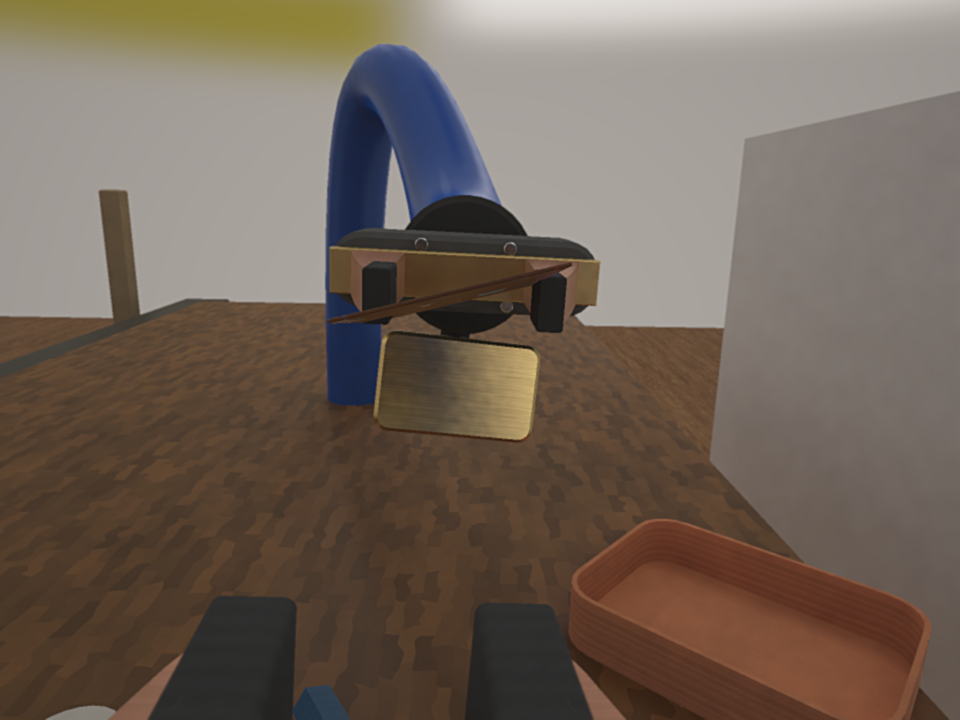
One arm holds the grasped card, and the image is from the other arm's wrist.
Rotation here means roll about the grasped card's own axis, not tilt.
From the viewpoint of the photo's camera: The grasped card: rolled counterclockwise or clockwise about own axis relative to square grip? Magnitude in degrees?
16 degrees counterclockwise
